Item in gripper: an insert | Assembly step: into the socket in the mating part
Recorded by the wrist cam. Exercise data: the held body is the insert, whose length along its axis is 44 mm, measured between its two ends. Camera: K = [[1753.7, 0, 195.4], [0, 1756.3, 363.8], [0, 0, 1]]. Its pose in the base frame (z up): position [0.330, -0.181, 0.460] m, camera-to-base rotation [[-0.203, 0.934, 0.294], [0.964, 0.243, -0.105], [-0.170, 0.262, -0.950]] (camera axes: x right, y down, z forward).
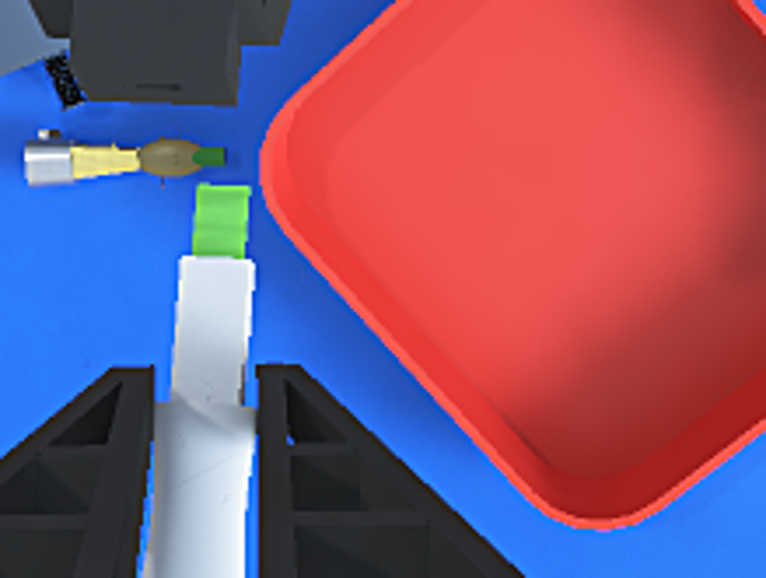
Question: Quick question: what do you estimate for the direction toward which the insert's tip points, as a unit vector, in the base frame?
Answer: [-0.90, -0.18, -0.40]
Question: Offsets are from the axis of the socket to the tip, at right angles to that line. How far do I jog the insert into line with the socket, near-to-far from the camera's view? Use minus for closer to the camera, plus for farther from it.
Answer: +2.5 mm
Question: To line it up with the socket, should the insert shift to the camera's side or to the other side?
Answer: the other side
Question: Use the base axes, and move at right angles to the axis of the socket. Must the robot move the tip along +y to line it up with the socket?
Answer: no
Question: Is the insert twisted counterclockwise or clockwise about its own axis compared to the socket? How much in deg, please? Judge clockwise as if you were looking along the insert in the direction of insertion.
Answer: Unclear from this view: probably between 25° clockwise and 6° counterclockwise. I'd look again from closer, or from another side.
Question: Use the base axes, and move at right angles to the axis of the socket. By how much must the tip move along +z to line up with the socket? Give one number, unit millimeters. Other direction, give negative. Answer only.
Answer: -0.9
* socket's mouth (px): [154, 87]
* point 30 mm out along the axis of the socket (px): [131, 363]
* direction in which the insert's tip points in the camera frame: [0.08, -0.99, 0.13]
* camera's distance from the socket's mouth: 19.1 cm
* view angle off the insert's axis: 77°
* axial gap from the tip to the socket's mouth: 10.7 mm
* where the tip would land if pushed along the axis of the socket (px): [231, 87]
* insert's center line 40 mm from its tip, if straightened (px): [193, 567]
